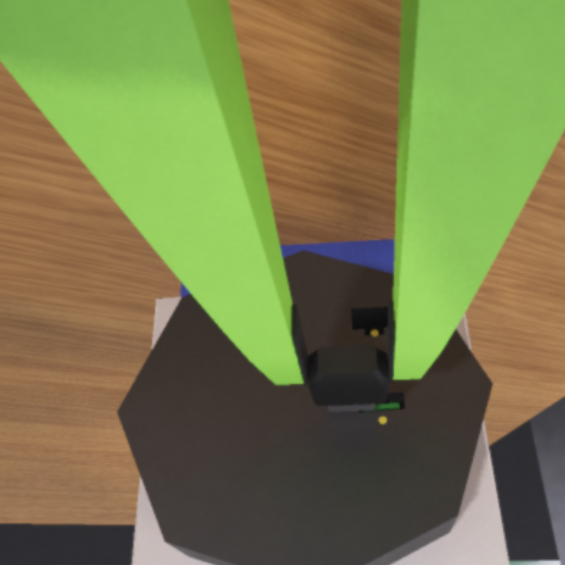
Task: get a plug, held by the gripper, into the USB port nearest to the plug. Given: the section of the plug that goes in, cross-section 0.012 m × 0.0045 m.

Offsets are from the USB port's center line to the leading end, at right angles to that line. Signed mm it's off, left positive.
8 mm
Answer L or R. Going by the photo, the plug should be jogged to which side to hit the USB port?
R
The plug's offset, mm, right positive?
-8 mm
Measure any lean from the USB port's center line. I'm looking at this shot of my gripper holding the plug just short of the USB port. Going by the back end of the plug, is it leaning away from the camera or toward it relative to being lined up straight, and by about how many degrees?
Toward the camera, 8°
